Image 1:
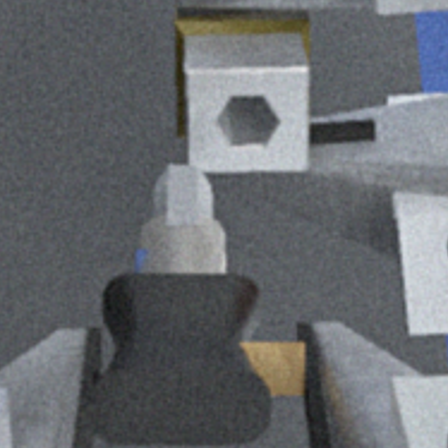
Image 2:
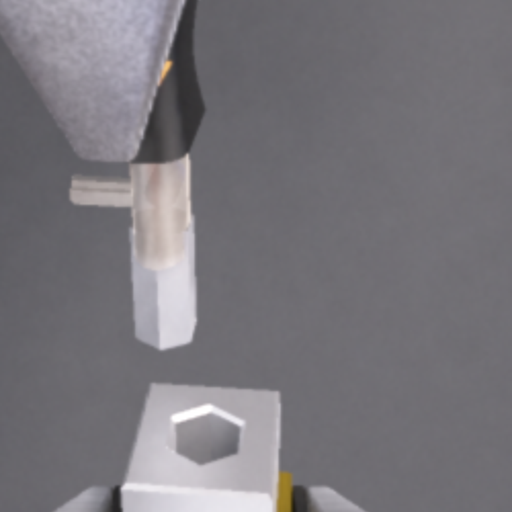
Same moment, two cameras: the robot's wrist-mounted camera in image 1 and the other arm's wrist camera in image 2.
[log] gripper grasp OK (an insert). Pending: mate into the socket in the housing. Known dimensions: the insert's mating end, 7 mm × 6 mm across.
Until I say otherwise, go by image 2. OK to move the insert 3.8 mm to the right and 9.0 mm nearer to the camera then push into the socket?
Yes. It's already straight, so go ahead.
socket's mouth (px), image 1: (247, 122)
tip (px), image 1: (182, 185)
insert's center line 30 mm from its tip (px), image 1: (181, 345)
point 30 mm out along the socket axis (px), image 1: (262, 258)
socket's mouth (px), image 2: (205, 434)
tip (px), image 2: (166, 331)
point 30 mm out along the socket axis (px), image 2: (199, 169)
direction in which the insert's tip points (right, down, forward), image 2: [0.02, 0.93, 0.37]
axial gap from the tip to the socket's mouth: 6.3 mm
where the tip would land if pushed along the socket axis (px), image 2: (168, 379)
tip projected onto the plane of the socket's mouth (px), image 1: (183, 160)
